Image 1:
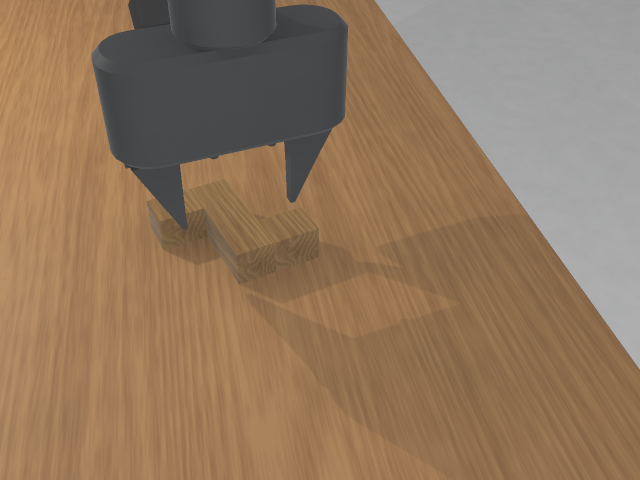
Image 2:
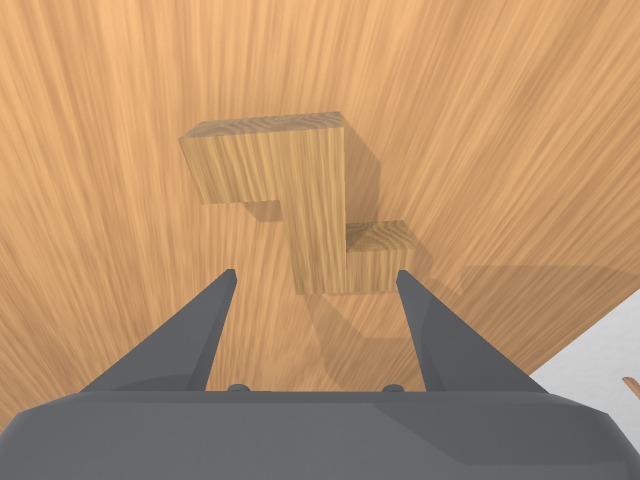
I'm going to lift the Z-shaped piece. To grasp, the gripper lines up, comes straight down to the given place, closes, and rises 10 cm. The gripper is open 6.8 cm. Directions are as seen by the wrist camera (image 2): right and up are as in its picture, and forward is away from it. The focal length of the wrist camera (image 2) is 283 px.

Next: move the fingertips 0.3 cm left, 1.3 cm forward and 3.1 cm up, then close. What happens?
It's held firmly, and lifts cleanly.

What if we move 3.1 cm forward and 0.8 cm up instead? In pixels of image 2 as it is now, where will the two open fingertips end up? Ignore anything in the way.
[253, 252] and [381, 253]

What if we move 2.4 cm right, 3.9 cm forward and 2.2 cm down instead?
[299, 306] and [421, 306]

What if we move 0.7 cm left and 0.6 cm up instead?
[218, 261] and [379, 262]

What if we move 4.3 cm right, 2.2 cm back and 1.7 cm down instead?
[341, 332] and [537, 333]
